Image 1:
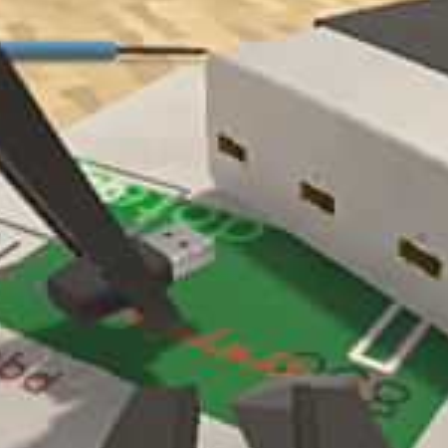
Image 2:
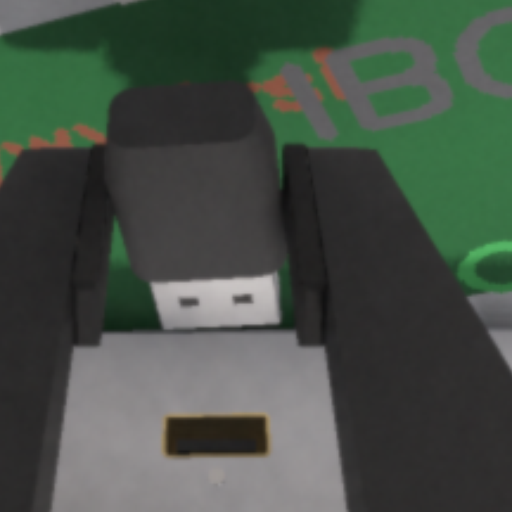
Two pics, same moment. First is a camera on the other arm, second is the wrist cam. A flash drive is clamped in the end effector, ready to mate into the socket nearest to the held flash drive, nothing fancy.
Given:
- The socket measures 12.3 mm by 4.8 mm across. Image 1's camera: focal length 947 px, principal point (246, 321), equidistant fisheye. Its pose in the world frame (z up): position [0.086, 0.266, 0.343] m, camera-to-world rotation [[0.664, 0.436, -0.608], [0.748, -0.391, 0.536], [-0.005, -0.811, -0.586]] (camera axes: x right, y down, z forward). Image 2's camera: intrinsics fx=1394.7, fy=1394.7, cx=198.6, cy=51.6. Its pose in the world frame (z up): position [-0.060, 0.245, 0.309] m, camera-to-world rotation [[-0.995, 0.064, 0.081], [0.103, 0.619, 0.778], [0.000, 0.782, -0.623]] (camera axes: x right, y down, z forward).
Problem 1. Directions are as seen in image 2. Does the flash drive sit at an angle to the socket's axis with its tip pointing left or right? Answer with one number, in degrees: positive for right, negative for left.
5

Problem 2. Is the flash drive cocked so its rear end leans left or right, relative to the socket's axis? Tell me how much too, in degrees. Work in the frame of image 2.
5 degrees left

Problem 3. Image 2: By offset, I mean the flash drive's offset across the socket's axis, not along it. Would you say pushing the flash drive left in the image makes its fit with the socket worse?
No

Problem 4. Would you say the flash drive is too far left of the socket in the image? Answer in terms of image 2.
No
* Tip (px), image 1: (197, 239)
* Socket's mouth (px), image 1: (317, 197)
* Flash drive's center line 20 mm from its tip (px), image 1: (120, 274)
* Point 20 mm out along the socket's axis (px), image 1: (247, 224)
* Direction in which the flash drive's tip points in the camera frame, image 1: [0.74, -0.39, 0.54]
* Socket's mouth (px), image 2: (216, 435)
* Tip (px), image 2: (221, 307)
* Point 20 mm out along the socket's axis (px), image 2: (213, 360)
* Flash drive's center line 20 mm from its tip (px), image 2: (199, 202)
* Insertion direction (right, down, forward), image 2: [0.02, 0.62, 0.78]
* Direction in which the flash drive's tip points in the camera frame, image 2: [0.11, 0.62, 0.78]
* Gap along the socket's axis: 32.4 mm
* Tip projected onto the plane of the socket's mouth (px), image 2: (223, 436)
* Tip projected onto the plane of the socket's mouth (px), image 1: (314, 195)
